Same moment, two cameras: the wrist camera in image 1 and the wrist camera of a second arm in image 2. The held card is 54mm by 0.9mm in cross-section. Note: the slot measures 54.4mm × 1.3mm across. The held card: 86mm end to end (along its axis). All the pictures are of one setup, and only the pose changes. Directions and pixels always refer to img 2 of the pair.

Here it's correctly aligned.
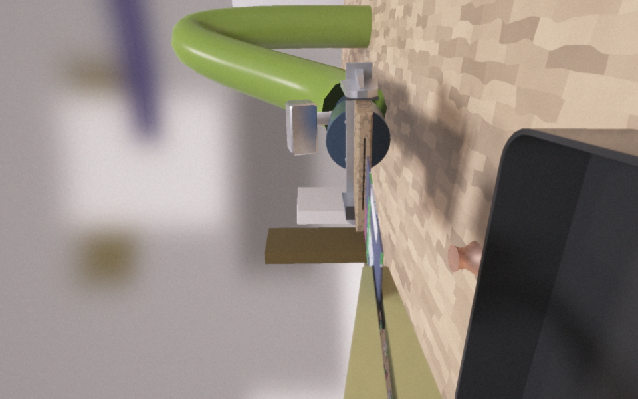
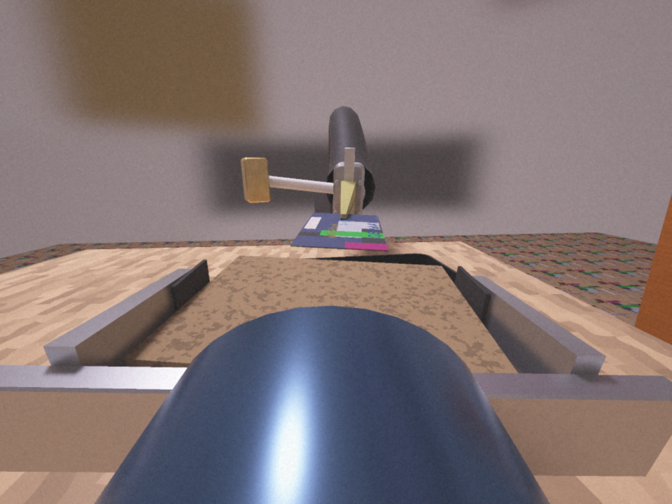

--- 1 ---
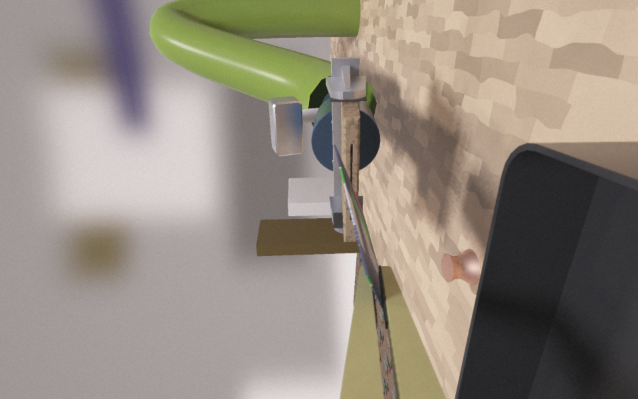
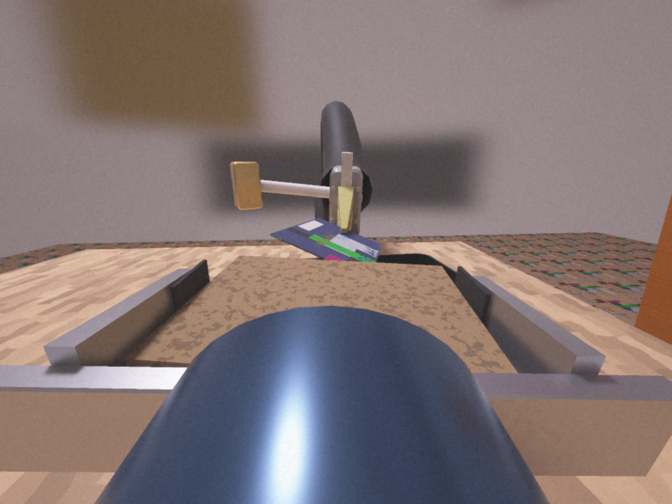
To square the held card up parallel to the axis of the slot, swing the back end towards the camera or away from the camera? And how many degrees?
Towards, 4.8°

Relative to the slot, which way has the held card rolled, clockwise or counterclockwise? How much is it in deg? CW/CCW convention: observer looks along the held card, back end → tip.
Counterclockwise, 18.7°

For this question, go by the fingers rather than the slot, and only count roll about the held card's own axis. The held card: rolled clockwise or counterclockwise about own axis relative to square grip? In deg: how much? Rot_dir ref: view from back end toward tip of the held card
Counterclockwise, 17.8°

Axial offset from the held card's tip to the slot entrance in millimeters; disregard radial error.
10 mm

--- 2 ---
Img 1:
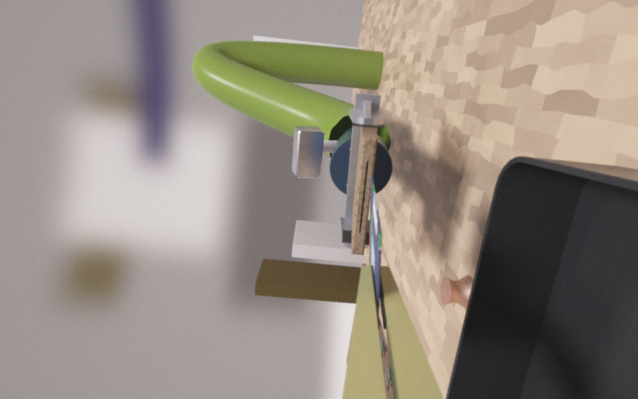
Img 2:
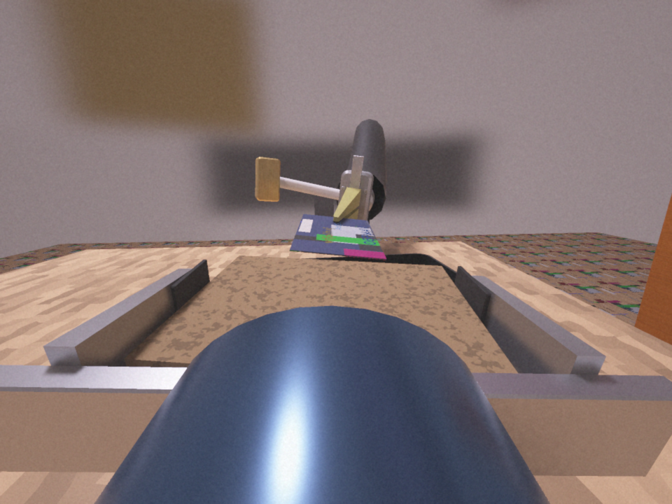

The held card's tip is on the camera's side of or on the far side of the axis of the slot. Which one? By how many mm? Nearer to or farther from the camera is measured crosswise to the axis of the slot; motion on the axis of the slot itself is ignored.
Far side, 4 mm

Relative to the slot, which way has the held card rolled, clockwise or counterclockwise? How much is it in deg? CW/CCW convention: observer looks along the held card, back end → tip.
Counterclockwise, 4.6°

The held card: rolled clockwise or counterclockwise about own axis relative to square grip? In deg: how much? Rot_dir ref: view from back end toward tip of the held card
Clockwise, 0.3°

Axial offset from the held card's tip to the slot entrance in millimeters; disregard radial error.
28 mm

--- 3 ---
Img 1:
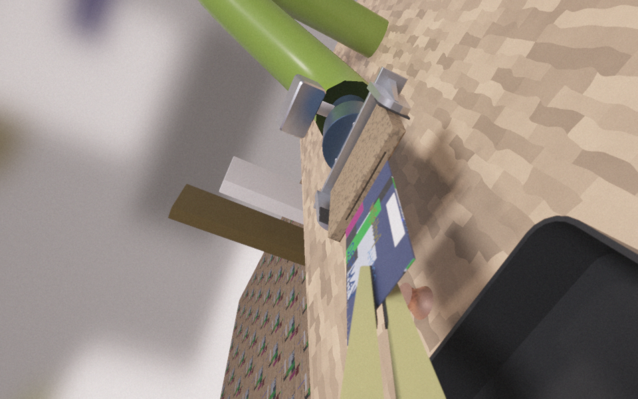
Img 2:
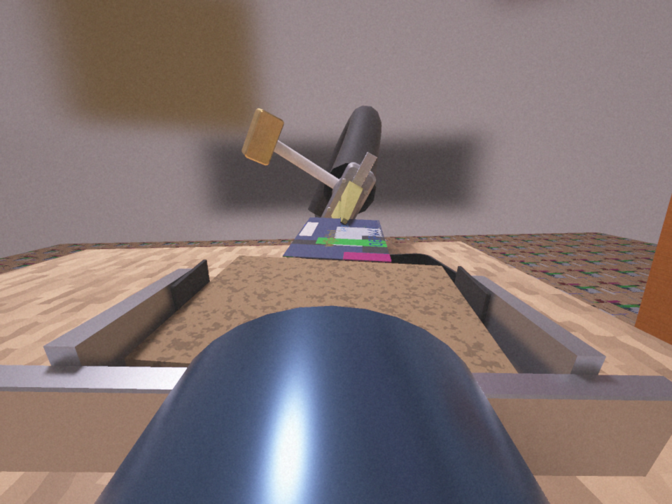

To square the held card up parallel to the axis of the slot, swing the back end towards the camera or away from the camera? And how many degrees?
Towards, 0.1°

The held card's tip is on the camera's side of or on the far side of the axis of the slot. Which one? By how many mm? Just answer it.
0 mm

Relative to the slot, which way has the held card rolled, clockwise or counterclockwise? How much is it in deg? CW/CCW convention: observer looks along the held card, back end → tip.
0.0°

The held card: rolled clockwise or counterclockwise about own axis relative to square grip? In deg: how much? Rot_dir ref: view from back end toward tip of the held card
Clockwise, 25.9°

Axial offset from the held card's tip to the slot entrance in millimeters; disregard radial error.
12 mm

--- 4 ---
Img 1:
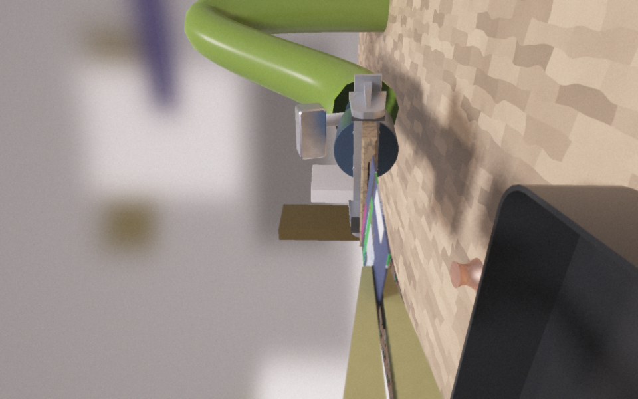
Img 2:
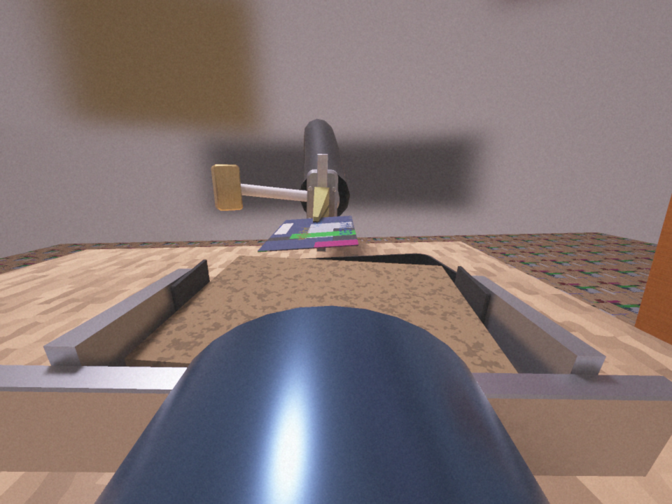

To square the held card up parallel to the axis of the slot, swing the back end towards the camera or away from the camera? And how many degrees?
Towards, 3.7°

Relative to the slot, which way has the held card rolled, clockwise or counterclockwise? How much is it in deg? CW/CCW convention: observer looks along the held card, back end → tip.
Clockwise, 5.7°

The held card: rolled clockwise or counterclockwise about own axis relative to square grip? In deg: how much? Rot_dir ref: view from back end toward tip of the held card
Clockwise, 5.7°

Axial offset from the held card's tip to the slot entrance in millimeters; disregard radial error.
23 mm
